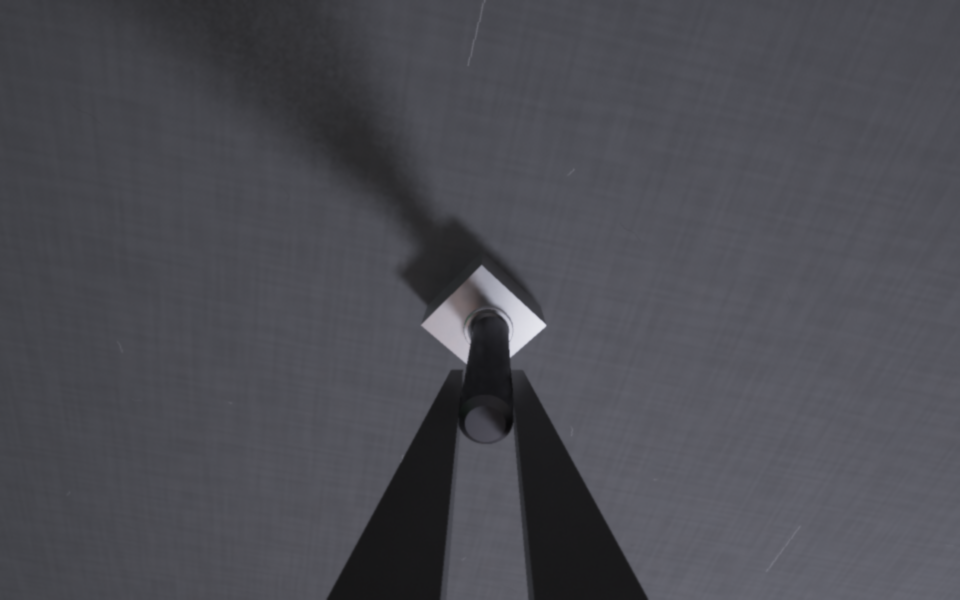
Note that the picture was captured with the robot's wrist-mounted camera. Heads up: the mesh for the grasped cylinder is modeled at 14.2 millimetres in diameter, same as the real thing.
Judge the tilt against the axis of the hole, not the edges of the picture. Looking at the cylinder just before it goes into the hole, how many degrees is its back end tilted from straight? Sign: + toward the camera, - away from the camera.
+5°
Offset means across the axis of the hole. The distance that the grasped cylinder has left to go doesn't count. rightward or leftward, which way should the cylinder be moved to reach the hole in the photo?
leftward
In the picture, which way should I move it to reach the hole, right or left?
left
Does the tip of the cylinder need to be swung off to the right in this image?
No.
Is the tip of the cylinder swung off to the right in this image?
Yes.
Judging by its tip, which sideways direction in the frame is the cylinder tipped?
Right
